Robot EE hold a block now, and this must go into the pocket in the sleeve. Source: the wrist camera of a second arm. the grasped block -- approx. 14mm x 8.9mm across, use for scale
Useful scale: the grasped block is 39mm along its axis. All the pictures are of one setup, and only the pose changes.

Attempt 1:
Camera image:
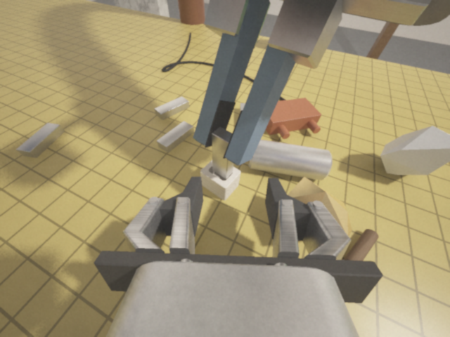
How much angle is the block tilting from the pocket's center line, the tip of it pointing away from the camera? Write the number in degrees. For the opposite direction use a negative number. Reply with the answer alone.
0.1

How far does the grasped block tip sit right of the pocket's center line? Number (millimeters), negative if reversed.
1.6

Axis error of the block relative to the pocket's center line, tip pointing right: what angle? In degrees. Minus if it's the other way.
-0.1

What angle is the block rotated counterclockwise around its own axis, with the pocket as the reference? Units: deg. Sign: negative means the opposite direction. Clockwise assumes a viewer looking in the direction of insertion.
0.0

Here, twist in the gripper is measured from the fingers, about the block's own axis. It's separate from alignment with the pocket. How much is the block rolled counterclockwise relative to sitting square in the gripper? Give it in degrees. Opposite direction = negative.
0.0
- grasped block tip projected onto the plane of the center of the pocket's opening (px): (222, 171)
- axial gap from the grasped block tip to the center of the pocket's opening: 0.2 mm

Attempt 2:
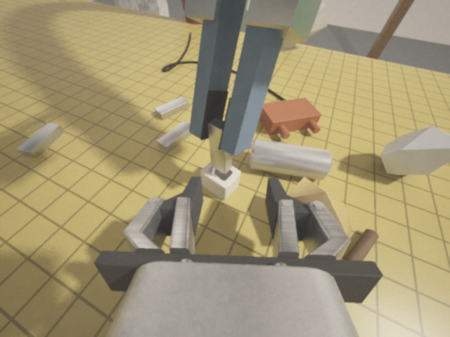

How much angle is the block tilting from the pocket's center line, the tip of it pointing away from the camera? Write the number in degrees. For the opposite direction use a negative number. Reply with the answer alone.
-5.1

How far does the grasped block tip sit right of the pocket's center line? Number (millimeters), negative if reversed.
0.5

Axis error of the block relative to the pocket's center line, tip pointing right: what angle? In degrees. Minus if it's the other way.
2.6

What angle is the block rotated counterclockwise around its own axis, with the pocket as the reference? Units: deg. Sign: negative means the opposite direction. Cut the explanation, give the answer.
-0.9

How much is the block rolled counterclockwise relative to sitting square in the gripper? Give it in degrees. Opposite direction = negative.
0.4
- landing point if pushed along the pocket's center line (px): (221, 170)
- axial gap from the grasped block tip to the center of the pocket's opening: 5.2 mm

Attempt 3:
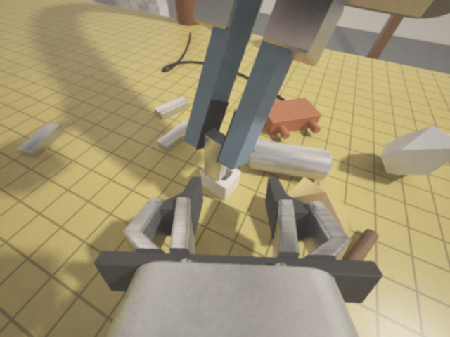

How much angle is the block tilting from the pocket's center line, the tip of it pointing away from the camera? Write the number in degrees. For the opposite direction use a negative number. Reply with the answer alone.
2.5

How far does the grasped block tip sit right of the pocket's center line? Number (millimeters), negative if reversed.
-4.6

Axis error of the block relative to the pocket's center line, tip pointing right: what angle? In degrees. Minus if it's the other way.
-3.2

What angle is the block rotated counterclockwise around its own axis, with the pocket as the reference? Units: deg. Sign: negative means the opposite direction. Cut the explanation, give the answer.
0.2

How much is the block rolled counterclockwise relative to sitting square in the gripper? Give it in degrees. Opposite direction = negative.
0.0
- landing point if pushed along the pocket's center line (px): (214, 176)
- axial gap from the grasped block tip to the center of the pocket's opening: 4.3 mm

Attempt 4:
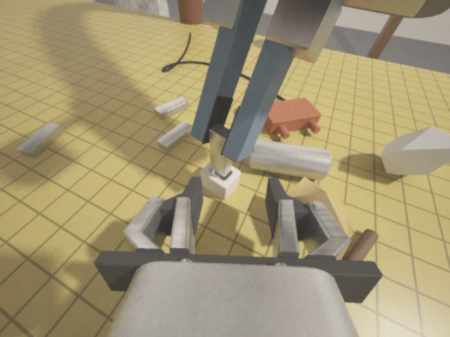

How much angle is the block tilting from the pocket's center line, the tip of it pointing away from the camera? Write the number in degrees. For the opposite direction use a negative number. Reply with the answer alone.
0.0

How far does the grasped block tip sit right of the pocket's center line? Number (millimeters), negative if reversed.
0.0

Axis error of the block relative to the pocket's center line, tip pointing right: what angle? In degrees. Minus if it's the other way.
0.0

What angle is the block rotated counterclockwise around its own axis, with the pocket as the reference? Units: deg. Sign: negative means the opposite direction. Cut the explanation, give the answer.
0.0

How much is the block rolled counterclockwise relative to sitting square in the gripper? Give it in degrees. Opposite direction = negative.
0.0
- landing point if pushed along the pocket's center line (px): (220, 171)
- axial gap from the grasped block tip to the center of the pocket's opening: 2.9 mm

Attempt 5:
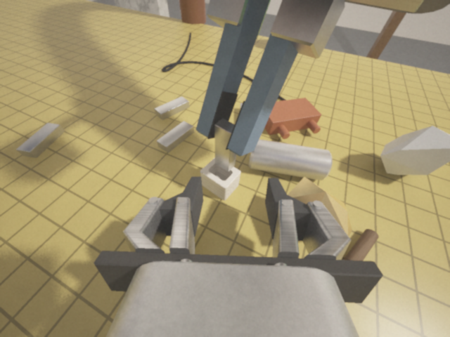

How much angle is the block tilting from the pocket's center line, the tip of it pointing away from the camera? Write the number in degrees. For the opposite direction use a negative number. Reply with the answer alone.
0.0

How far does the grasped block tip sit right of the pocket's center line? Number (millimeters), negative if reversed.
3.1

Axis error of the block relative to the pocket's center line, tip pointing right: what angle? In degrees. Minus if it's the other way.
-0.1

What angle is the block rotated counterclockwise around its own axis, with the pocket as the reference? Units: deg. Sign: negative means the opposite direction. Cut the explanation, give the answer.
0.0

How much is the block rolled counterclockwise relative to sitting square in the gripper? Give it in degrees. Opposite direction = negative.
0.0
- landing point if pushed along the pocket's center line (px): (224, 166)
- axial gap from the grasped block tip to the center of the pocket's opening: 3.0 mm

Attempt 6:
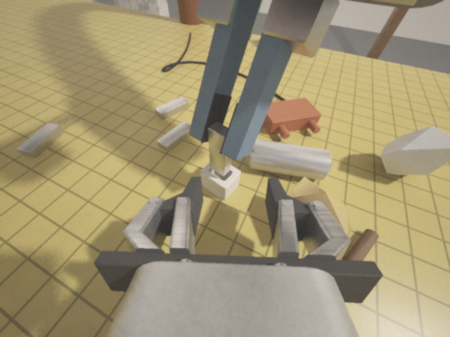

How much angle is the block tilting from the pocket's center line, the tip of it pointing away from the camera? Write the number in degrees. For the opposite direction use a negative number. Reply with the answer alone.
-0.2

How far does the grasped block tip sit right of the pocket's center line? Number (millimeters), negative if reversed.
-0.5

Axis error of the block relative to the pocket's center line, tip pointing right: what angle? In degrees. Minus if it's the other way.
0.3

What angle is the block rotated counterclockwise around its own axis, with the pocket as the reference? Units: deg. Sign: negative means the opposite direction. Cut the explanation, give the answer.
0.0

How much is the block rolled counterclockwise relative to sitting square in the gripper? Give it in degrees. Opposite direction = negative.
0.0
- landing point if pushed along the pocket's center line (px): (219, 171)
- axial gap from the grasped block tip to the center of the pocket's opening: 4.5 mm

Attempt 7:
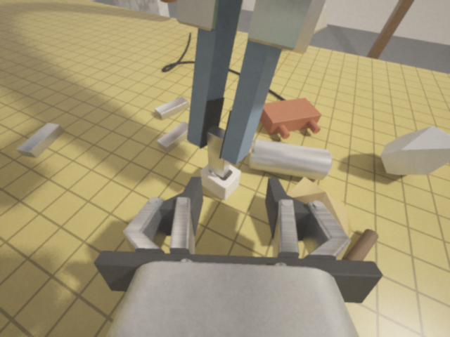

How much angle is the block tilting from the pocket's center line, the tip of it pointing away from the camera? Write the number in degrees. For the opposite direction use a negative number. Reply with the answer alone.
0.0

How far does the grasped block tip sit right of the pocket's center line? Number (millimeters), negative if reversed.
-1.5

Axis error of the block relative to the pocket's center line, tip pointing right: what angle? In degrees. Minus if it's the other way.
0.0

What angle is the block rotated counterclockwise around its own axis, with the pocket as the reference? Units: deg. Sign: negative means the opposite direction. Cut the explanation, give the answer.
5.0

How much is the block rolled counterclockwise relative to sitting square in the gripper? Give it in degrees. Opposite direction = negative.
0.1
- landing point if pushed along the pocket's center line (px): (218, 171)
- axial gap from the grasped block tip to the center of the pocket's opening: 1.5 mm

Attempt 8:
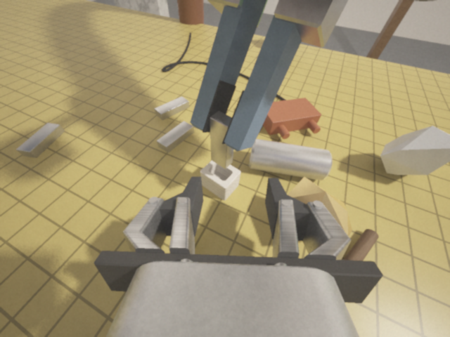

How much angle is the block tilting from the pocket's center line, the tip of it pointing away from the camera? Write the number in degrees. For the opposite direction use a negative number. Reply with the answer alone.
-0.1

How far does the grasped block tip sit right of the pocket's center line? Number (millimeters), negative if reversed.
0.6

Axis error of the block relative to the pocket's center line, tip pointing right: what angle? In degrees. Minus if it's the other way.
0.0

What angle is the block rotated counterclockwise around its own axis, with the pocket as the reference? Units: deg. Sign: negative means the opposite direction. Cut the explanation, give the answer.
0.0

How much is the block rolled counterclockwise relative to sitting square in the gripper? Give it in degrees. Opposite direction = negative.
0.0
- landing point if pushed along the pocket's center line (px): (221, 170)
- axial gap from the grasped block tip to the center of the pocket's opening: 11.3 mm
